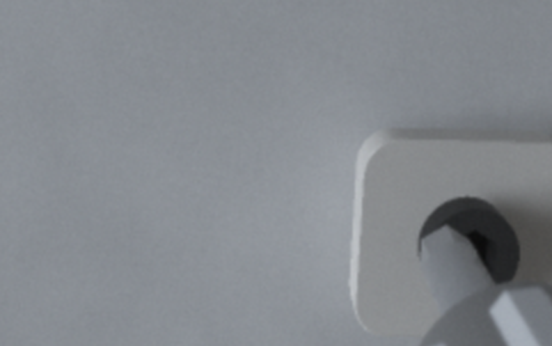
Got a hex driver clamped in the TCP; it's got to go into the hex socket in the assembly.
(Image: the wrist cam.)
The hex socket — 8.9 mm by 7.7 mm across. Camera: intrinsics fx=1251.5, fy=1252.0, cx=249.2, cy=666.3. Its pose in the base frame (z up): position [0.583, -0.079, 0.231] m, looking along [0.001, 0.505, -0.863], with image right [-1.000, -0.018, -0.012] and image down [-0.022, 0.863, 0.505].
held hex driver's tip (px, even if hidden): [443, 252]
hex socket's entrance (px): [472, 258]
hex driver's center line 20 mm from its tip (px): [462, 289]
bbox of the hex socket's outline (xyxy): [446, 231, 497, 285]
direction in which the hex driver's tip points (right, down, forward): [0.00, -0.54, 0.84]
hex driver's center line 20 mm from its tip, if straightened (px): [461, 284]
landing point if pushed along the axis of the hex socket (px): [435, 237]
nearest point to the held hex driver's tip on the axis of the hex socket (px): [481, 273]

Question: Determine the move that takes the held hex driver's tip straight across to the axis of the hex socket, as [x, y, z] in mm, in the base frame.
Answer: [-6.1, 3.1, 0.0]

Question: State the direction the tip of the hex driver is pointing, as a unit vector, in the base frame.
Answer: [0.01, -0.04, -1.00]

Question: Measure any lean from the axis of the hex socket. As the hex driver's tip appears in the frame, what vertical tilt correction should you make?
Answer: Tip tilted down

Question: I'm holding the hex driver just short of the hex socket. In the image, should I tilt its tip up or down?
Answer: Down

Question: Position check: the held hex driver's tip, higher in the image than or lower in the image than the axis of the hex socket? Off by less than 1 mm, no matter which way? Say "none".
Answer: higher

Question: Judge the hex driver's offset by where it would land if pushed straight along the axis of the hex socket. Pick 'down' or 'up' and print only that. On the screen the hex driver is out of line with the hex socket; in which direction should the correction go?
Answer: down

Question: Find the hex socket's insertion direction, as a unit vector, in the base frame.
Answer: [0.00, 0.00, -1.00]

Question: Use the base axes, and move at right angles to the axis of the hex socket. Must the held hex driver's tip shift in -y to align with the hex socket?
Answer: no
